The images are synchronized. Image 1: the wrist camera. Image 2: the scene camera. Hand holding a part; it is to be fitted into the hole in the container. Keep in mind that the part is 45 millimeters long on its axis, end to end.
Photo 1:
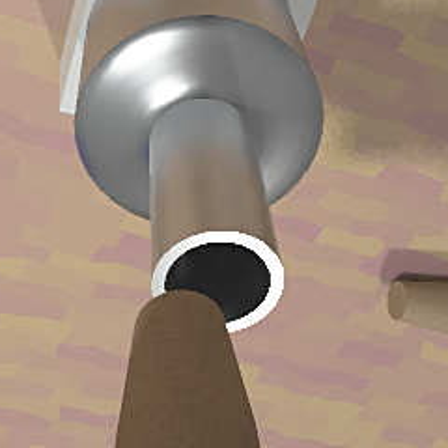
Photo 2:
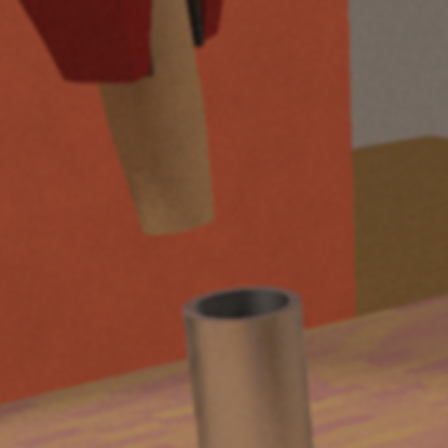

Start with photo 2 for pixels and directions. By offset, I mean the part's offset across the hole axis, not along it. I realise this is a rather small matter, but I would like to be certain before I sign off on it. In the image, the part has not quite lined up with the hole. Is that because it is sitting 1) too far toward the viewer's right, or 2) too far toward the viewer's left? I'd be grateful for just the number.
2
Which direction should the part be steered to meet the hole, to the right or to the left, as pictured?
It should be steered to the right.
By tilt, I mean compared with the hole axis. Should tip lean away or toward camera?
away
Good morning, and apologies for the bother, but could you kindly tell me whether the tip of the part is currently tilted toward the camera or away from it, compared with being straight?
Toward
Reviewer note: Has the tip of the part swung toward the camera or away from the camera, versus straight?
The tip has swung 3° toward the camera.
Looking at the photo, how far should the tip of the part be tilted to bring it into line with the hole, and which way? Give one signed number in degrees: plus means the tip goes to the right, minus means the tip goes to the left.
-6°
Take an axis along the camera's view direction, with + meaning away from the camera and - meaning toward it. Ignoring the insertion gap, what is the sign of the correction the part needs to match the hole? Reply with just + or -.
+
